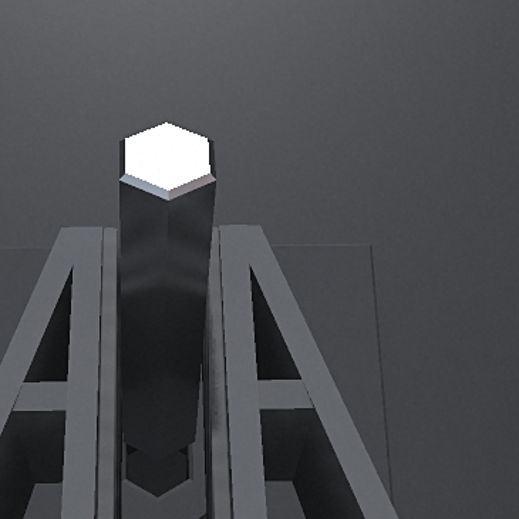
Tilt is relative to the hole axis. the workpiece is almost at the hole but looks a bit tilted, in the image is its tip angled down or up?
its tip is angled down.
